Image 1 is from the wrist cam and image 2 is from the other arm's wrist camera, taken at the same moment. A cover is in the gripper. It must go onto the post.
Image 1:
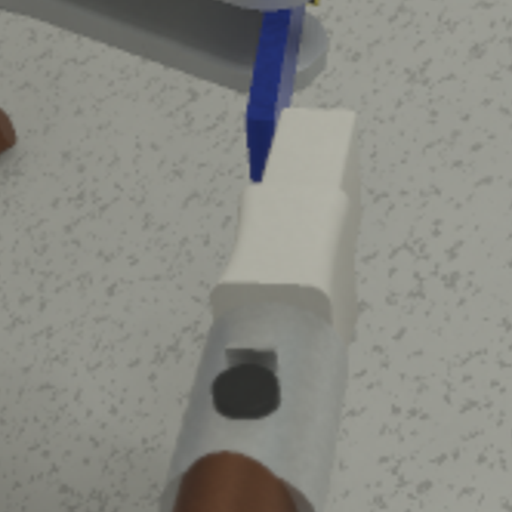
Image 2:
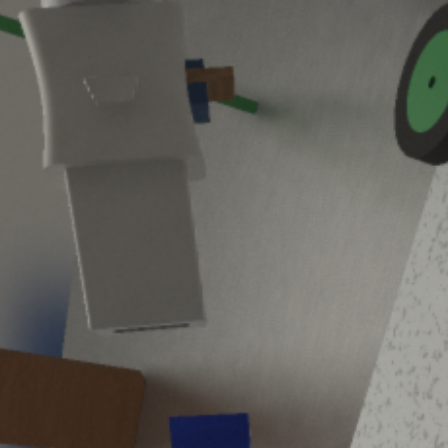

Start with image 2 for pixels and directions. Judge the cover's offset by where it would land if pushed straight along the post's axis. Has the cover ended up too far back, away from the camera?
Yes
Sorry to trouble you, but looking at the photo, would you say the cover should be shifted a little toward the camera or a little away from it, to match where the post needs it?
toward
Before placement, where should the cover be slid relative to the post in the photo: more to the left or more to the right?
It should be slid more to the right.
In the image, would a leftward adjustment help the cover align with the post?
No
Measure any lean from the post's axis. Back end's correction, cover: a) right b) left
a
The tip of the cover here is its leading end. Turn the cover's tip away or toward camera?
toward
